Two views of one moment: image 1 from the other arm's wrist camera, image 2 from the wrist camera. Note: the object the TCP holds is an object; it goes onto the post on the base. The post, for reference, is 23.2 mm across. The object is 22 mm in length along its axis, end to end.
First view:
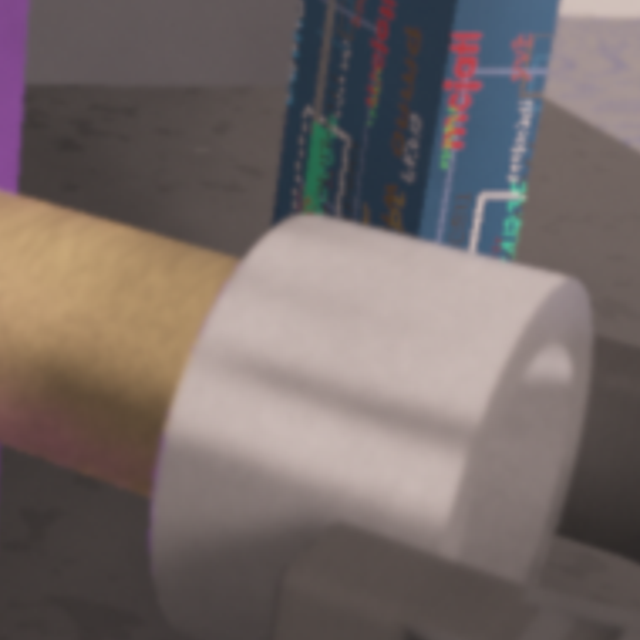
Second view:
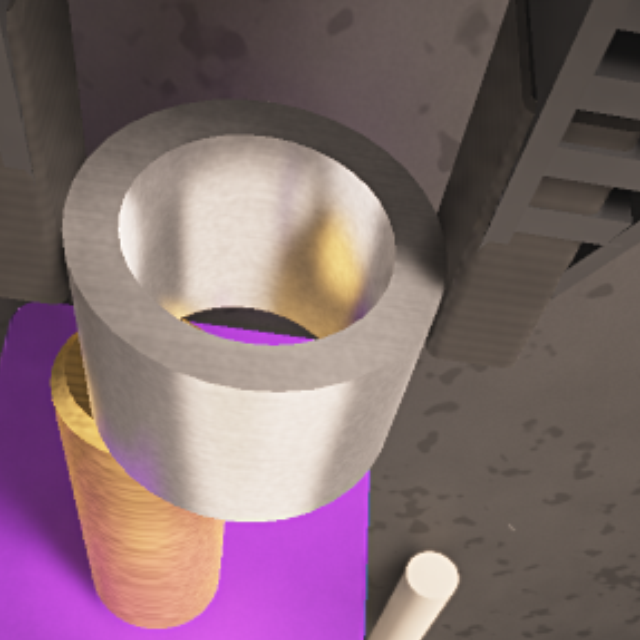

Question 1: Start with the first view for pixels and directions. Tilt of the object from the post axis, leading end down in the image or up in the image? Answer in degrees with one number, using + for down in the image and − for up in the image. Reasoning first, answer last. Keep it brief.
Leading end at (259, 427)
20 mm back along its center line: (492, 500)
If it were straight, that would be at (491, 504)
The difference has a component of 4.5 px up in the image
At about 13.11 px/mm, that's 4.5 / 13.11 = 0.3 mm
Its back end leans asin(0.3 / 20) = 1° that way, so its leading end points down in the image
So: 1
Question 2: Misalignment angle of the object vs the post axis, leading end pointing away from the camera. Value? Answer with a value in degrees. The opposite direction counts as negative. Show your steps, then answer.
If it were straight, the object would be seen about 69° from end-on
It's seen about 68° from end-on
Its back end leans 69 - 68 = 1° towards the camera, so its leading end points away from the camera
So: 1
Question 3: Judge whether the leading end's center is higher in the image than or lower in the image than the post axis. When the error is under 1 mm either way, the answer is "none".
Lower
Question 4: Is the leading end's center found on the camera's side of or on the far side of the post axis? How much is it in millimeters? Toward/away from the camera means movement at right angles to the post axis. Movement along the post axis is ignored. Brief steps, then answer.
The first view: leading end at (259, 427), post at (283, 407)
The second view: leading end at (242, 391), post at (144, 370)
Let g be the gap along the axis, d the offset away from the first view's camera, and s the offset downward in the first view
s ≈ 2.3 mm
In the first view it looks -1.4 mm out along the axis: 0.94 g + 0.35 d = -1.4
In the second view it looks 11.4 mm across the axis (right is positive): -0.79 d + 0.62 s = 11.4
Solving: g = 3.2 mm, d = -12.6 mm
So: Camera's side, 12.6 mm
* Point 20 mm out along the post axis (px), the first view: (496, 476)
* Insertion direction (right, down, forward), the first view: [-0.87, -0.27, 0.42]
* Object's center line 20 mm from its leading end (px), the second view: (258, 249)
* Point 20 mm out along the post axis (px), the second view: (135, 226)
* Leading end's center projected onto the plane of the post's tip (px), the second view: (240, 409)
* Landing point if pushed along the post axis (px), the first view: (224, 415)
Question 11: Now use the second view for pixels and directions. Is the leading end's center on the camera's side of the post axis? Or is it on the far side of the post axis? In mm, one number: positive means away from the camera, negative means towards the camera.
-5.0
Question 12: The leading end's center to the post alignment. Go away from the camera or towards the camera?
Away
